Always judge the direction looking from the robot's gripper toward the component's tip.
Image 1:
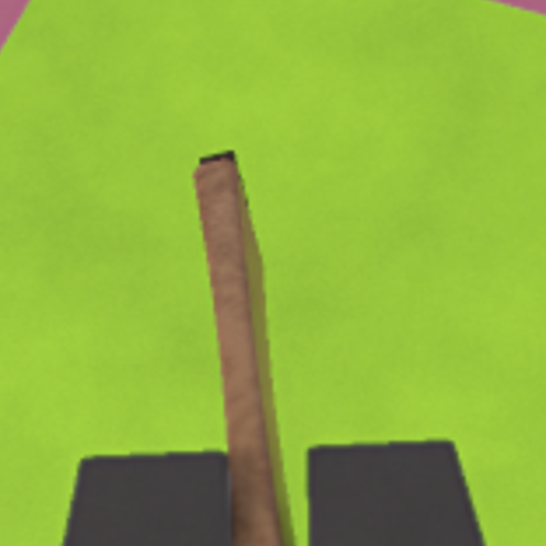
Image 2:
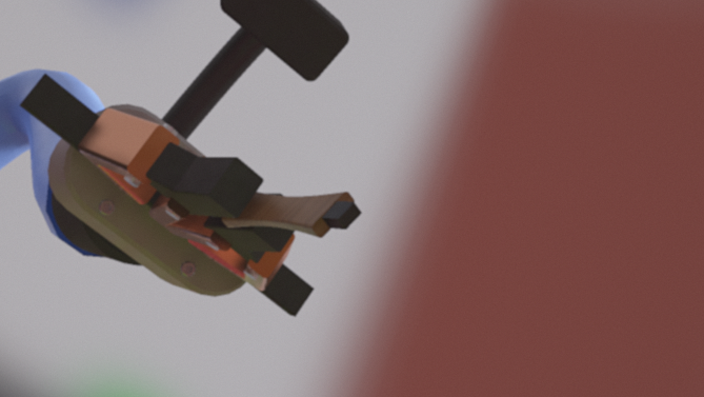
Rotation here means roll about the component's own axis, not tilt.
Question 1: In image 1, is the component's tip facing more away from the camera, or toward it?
Away
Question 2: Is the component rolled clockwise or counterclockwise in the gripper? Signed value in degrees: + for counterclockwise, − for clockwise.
11
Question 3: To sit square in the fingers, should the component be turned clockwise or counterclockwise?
Clockwise
